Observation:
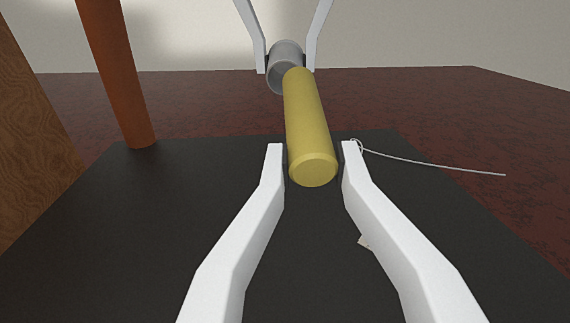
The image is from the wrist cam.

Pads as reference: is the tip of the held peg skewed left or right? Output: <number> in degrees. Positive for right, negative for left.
-4

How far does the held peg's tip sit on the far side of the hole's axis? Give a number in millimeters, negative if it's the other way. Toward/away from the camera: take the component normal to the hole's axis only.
-4

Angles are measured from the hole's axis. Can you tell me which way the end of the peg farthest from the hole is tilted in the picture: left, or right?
Right

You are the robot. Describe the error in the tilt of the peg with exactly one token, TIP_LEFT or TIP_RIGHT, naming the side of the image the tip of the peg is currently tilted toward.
TIP_LEFT

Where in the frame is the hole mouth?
(284, 78)

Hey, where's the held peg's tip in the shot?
(298, 81)

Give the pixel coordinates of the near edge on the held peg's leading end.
(298, 67)

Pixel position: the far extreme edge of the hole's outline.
(284, 94)

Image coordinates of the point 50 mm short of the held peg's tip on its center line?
(304, 117)

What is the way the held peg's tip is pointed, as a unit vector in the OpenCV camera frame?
[-0.04, -0.71, 0.70]

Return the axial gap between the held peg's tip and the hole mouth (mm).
12 mm

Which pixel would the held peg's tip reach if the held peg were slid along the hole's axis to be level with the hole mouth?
(298, 74)

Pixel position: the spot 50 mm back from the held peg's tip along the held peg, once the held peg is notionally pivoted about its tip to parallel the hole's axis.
(299, 116)
